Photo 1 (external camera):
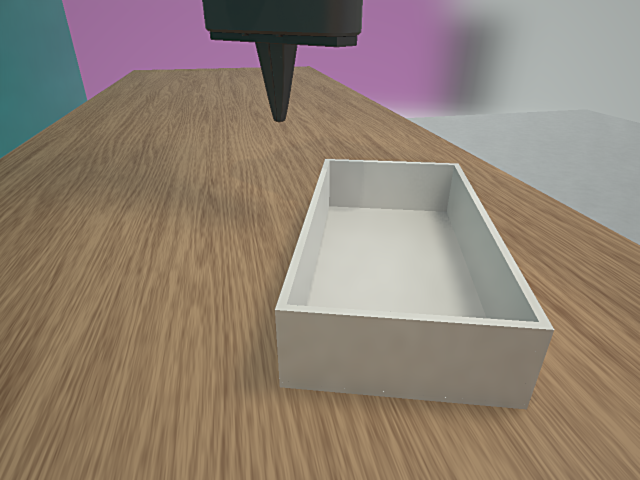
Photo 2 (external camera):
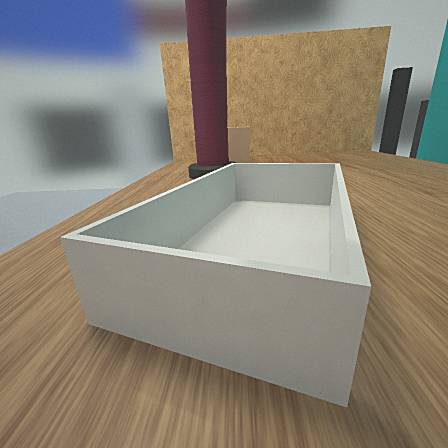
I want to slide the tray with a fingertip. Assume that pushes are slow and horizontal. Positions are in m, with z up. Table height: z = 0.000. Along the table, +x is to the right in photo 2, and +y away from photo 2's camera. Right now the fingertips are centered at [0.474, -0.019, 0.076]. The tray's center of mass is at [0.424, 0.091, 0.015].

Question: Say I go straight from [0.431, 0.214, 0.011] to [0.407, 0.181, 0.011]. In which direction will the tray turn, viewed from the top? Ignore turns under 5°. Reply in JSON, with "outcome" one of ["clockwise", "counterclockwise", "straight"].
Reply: {"outcome": "counterclockwise"}
